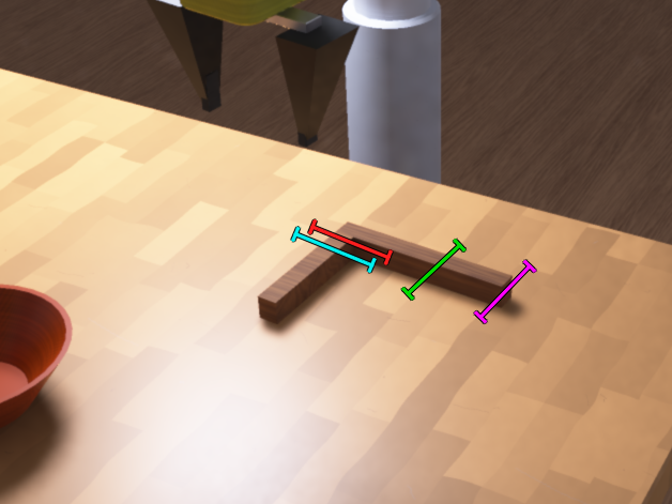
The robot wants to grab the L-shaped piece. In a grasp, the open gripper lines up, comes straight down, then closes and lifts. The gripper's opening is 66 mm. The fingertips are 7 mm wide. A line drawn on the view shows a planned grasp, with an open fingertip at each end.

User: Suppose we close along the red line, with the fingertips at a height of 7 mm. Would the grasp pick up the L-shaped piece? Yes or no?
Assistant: No
